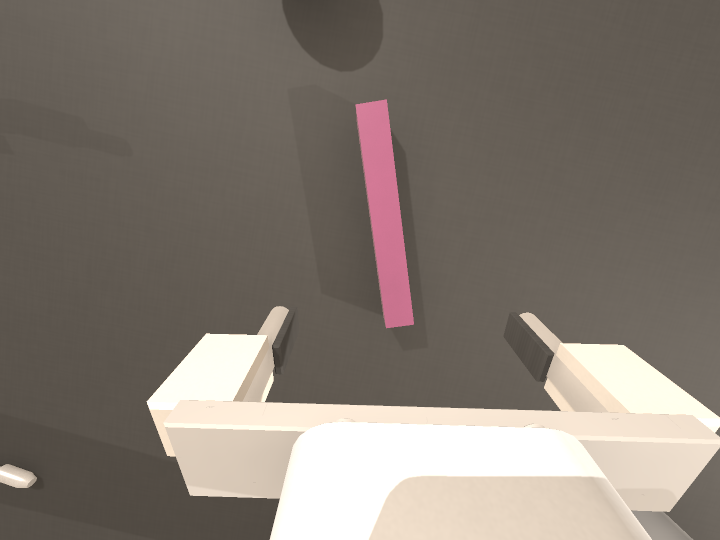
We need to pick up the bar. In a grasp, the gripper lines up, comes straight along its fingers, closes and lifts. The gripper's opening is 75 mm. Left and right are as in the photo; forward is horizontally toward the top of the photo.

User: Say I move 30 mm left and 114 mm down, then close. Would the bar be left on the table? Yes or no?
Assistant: Yes

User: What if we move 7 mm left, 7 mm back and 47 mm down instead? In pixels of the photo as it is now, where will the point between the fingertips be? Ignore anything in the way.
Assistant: (376, 306)

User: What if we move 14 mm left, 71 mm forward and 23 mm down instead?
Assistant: (362, 135)
